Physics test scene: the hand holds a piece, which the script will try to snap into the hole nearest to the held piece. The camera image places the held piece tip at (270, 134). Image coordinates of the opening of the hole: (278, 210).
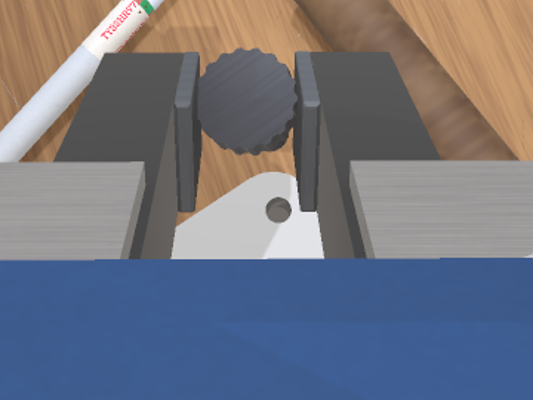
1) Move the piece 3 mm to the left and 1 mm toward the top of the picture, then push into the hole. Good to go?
No. That move goes the wrong way. Tilt the piece's rear end 8.9° to the right and 3.1° toward the top of the picture, pivoting on its tip. Shift the piece 3 mm to the right and 1 mm toward the top of the picture. Then guide it straight in.

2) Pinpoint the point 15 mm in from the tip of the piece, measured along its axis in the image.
(255, 112)

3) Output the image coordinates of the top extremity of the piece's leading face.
(269, 117)

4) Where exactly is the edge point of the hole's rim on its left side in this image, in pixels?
(265, 210)

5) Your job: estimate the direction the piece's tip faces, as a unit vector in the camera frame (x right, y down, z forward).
[0.17, 0.27, 0.95]

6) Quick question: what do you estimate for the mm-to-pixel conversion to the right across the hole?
4.0

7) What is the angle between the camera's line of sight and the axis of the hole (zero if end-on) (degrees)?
10.2

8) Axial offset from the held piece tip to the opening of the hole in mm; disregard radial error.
Can't tell exactly when looking along the axis: roughly 64 to 85 mm. A side view would settle it.

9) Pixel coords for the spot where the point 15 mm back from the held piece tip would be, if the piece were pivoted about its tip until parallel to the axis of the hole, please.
(270, 107)

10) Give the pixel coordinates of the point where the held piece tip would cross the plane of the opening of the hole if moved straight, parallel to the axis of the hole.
(268, 212)
